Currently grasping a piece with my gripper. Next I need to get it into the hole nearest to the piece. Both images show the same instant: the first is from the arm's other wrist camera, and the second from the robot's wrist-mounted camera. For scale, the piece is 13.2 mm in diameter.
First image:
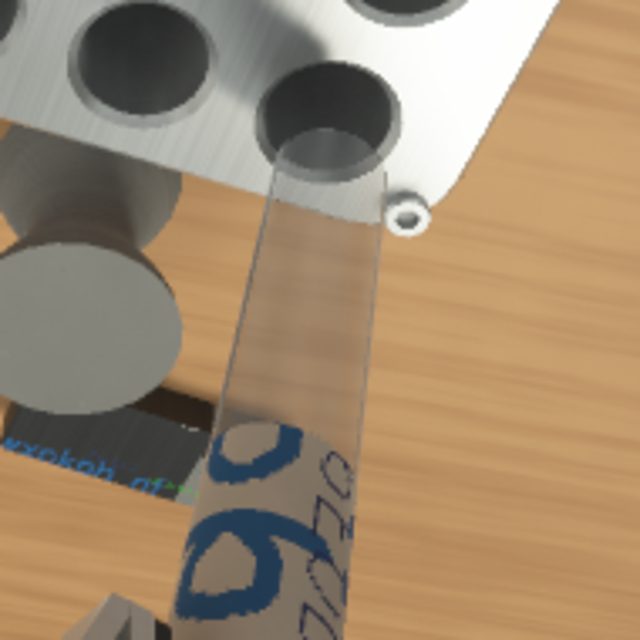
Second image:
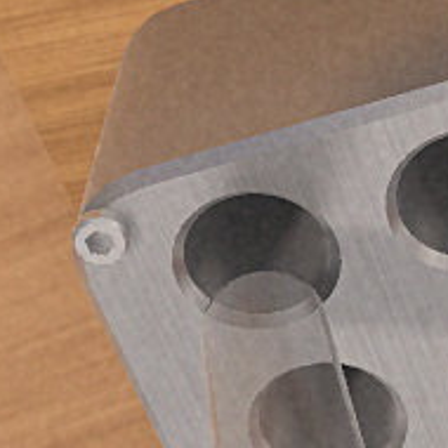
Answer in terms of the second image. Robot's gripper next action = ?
Swing the piece's rear end 8 degrees left and 10 degrees farther from the camera, pivoting on its leading end. Then push it straight in.
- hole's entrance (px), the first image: (328, 123)
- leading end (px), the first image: (331, 170)
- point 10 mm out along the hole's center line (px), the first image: (338, 174)
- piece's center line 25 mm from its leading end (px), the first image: (304, 331)
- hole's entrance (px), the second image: (256, 261)
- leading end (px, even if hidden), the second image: (262, 323)
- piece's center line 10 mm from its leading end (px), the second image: (274, 379)
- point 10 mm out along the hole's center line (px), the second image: (251, 323)
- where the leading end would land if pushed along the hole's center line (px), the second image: (266, 261)
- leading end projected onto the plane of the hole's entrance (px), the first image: (322, 118)
